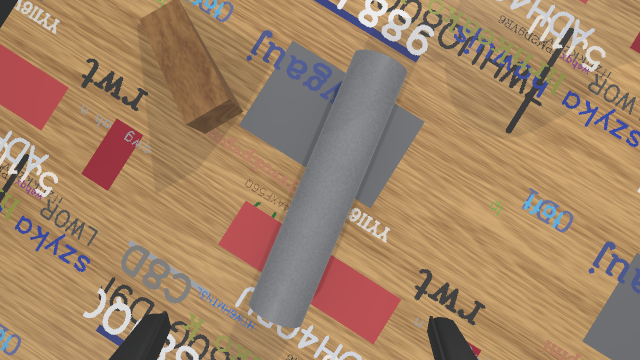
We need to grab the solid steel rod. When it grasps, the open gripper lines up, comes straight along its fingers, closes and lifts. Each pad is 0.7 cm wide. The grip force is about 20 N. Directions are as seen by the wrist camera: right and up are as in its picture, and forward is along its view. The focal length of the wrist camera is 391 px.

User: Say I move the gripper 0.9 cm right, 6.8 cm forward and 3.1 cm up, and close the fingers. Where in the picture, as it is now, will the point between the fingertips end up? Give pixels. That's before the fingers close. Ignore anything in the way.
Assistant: [323, 210]

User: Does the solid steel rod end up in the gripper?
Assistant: No.

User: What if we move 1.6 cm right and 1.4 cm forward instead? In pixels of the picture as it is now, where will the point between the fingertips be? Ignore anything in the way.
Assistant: [344, 307]

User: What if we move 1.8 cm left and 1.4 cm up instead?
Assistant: [242, 278]

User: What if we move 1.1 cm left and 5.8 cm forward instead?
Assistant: [281, 277]

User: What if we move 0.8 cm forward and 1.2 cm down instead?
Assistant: [299, 346]

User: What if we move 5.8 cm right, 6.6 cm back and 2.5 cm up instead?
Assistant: [633, 314]

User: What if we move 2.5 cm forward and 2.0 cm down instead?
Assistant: [301, 349]
